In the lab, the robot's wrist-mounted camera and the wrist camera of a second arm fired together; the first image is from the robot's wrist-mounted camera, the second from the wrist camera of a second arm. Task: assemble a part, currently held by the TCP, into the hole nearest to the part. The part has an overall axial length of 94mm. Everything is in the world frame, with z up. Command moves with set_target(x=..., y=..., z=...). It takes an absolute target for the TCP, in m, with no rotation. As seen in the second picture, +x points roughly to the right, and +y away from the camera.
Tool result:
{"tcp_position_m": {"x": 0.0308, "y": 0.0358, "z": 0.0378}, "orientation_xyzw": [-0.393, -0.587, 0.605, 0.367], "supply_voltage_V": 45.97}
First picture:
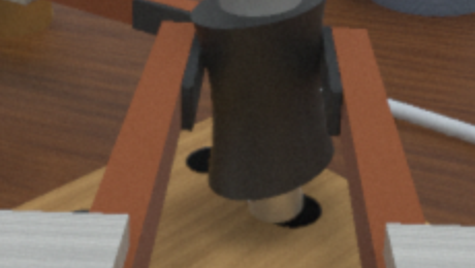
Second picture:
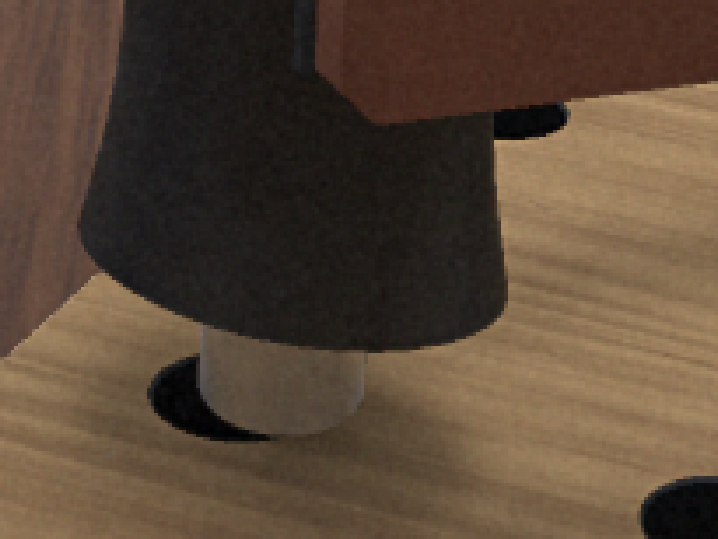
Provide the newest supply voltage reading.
45.97 V
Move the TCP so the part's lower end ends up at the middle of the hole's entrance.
set_target(x=0.0275, y=0.0386, z=0.0355)
